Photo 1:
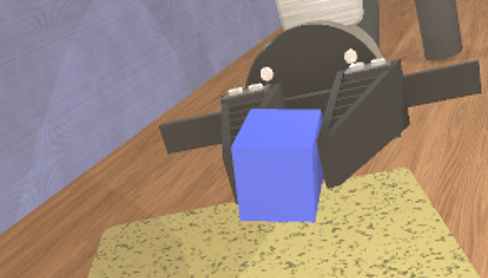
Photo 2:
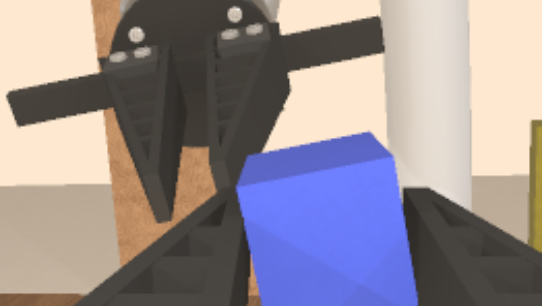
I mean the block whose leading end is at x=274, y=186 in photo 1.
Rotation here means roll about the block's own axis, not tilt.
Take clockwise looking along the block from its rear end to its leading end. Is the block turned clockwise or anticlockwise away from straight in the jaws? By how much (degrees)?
anticlockwise, 11.4 deg
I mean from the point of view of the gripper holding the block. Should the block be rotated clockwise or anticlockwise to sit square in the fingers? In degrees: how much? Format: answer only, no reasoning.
clockwise, 11.4 deg
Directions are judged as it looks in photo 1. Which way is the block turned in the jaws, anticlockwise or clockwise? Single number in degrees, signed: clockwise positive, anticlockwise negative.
11.4
